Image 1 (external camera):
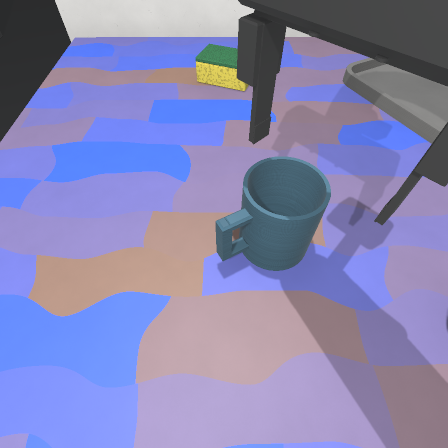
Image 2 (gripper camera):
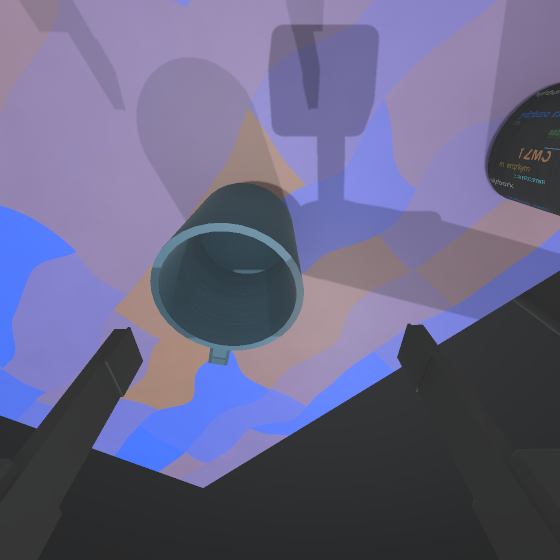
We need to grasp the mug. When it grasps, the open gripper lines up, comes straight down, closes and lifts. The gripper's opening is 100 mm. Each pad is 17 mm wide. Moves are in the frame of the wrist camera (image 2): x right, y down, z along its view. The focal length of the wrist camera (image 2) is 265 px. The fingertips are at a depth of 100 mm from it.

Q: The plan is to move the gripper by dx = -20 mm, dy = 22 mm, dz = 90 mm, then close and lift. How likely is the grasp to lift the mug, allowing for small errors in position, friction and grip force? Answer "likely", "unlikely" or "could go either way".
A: could go either way

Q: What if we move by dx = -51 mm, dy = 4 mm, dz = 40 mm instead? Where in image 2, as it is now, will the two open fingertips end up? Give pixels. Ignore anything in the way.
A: (81, 334) and (271, 331)

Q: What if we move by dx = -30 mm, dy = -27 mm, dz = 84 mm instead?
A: (159, 276) and (303, 274)

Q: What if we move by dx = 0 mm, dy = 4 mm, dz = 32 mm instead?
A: (172, 336) and (372, 333)

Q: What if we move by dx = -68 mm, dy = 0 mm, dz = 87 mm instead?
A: (107, 314) and (249, 312)
